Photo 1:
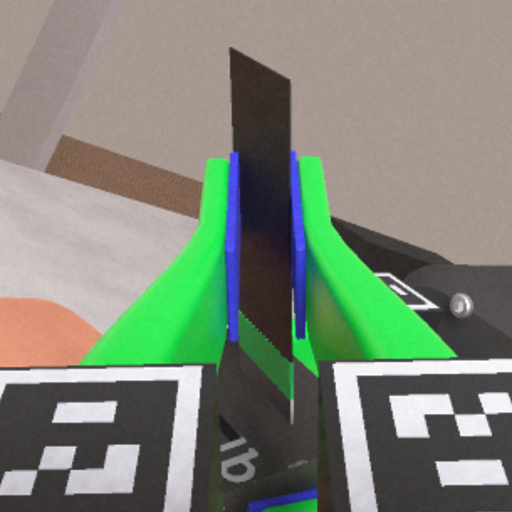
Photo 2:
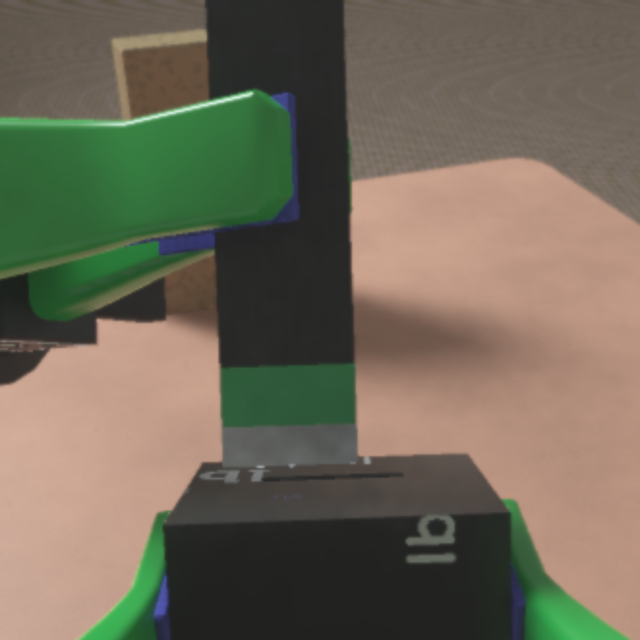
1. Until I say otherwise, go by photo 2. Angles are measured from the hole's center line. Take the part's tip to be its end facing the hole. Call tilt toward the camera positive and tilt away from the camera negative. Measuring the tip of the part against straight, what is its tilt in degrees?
+8°
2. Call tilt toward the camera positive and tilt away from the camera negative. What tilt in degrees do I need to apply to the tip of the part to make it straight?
-8°
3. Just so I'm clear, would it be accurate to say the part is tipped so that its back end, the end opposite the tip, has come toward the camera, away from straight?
No
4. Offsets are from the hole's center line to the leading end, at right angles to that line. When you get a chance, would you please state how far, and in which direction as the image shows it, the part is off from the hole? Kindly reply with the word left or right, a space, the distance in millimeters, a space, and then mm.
left 4.3 mm
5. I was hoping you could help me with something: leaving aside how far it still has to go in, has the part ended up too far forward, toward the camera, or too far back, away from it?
forward
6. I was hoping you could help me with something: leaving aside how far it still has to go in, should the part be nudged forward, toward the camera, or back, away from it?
back
